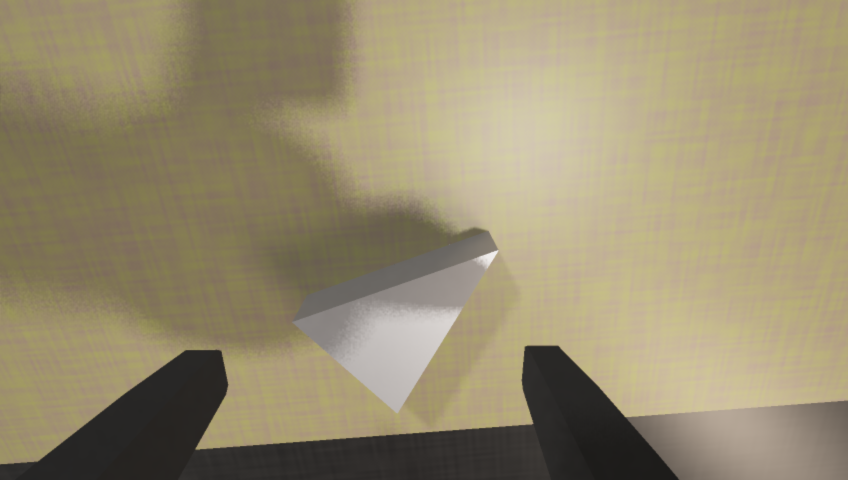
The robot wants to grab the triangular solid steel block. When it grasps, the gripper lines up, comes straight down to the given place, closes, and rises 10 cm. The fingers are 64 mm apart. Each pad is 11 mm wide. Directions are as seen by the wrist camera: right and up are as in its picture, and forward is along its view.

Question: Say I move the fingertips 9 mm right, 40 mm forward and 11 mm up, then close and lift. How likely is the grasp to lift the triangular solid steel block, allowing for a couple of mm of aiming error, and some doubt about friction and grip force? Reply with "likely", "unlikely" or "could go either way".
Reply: unlikely
